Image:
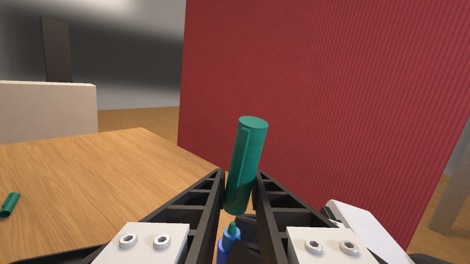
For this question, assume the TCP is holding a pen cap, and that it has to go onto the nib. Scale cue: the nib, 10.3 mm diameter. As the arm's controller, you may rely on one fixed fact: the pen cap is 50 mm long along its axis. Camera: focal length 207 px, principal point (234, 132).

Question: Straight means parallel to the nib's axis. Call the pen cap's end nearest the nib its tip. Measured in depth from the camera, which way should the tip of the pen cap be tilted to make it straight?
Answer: Toward the camera
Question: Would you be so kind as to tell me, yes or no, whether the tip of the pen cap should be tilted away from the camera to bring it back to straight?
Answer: No
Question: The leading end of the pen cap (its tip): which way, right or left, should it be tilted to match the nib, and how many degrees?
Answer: Right, 6°
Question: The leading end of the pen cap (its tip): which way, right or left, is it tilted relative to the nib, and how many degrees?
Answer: Left, 6°
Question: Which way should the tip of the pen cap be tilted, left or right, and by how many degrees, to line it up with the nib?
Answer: Right, 6 degrees
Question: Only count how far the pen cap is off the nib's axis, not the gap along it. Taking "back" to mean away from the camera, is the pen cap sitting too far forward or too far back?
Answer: too far back
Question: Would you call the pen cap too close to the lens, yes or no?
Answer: No
